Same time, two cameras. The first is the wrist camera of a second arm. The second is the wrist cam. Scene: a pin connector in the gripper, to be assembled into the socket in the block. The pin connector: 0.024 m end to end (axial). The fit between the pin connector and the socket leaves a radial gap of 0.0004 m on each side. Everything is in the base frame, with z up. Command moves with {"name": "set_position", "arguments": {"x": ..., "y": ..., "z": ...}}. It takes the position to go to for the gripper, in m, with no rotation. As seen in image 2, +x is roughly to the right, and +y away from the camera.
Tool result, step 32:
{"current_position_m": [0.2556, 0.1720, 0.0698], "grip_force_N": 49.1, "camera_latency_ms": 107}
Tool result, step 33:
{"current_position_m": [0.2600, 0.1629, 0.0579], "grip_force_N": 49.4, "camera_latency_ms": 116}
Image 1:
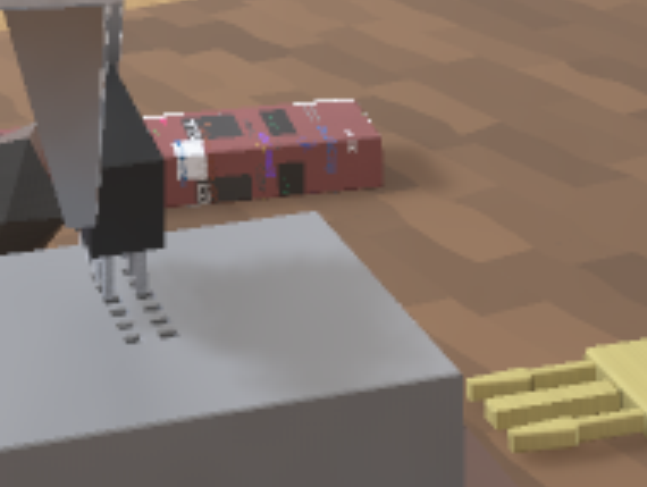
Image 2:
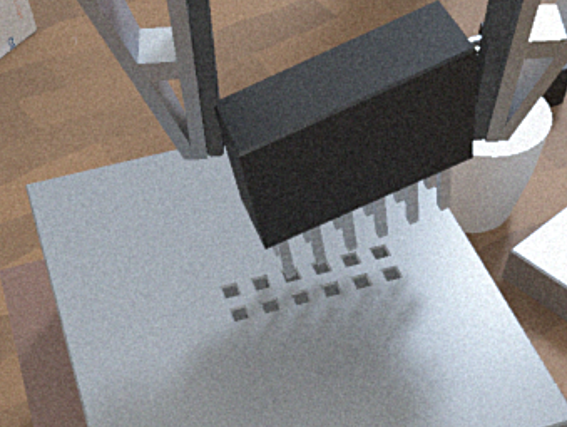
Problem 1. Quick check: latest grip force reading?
49.4 N
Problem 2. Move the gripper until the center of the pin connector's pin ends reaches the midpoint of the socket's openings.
{"name": "set_position", "arguments": {"x": 0.2523, "y": 0.1583, "z": 0.0522}}
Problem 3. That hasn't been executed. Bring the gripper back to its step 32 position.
{"name": "set_position", "arguments": {"x": 0.2556, "y": 0.1720, "z": 0.0698}}
